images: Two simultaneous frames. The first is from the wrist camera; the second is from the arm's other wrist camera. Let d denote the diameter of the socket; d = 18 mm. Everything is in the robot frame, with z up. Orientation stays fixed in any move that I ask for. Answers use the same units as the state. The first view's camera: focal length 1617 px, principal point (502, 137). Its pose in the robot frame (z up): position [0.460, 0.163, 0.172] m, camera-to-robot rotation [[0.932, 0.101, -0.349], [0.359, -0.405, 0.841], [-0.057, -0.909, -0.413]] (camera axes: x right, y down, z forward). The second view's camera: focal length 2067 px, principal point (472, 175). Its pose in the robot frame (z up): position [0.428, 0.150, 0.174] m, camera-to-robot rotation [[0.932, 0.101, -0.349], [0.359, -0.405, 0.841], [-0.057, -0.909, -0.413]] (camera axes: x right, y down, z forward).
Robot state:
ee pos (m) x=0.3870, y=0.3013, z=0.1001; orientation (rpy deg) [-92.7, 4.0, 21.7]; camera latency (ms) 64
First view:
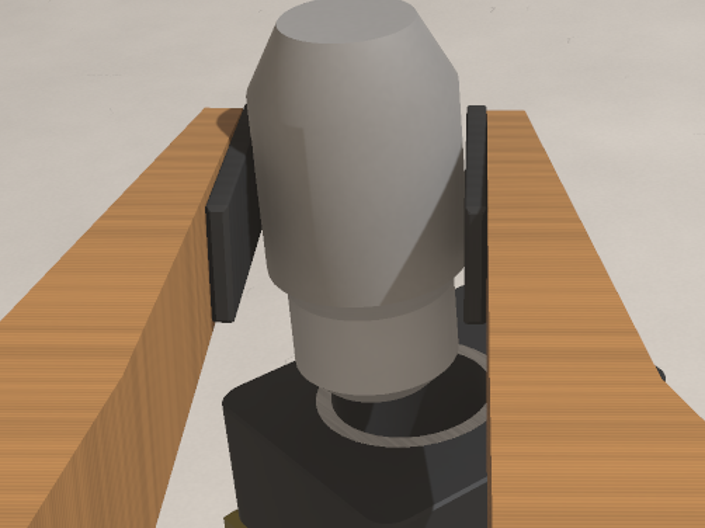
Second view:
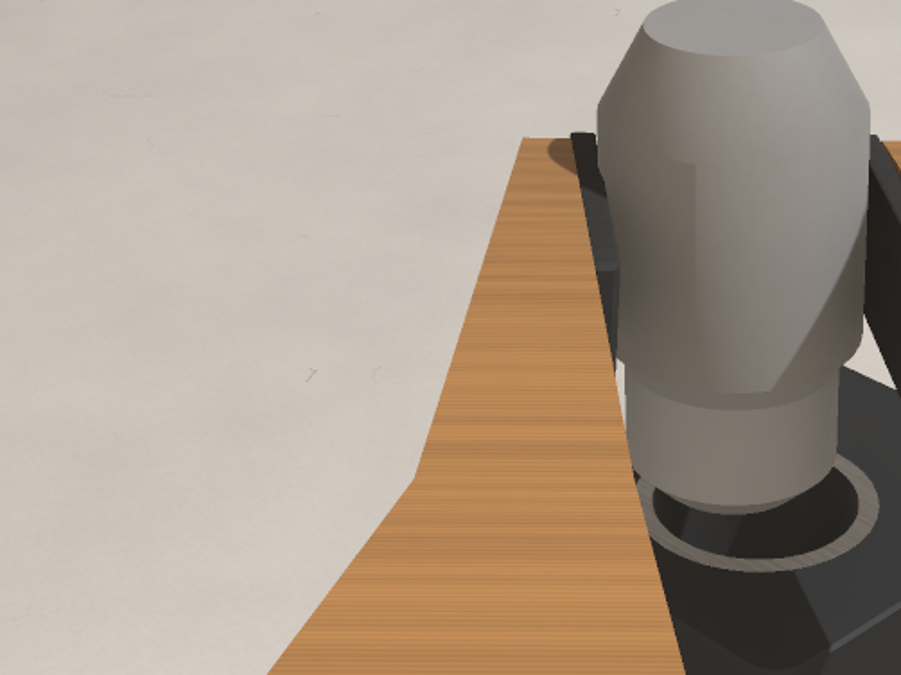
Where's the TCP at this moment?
x=0.3870, y=0.3013, z=0.1001
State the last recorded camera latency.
64 ms
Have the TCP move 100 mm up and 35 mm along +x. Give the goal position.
x=0.4220, y=0.3013, z=0.2001
